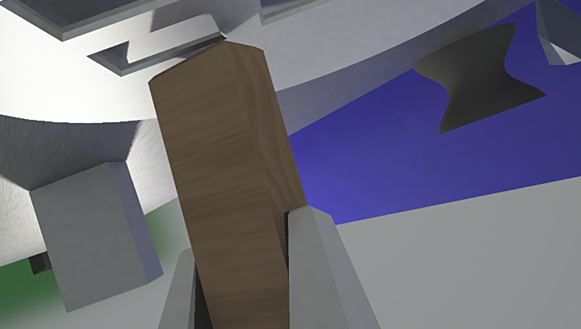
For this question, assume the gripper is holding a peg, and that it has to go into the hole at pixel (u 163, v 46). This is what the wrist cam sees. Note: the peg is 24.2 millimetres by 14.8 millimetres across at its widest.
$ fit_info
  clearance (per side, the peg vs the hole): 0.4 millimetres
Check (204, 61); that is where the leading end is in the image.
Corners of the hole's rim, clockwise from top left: (92, 55), (209, 13), (223, 38), (123, 74)
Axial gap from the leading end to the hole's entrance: 3 mm
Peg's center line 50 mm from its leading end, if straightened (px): (275, 263)

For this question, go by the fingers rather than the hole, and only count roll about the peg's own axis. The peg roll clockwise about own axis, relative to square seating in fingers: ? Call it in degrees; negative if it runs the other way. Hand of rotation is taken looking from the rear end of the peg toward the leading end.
0

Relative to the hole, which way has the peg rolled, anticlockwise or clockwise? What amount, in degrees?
Anticlockwise, 31°

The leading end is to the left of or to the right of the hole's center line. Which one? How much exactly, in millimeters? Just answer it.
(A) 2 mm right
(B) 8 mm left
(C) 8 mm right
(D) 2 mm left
C

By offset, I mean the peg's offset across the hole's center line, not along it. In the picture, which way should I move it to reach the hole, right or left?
left

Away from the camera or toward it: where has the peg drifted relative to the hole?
Away from it

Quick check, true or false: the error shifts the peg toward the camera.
False

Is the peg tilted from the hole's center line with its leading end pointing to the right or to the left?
Right

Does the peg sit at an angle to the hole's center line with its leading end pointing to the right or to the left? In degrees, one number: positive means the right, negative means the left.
4
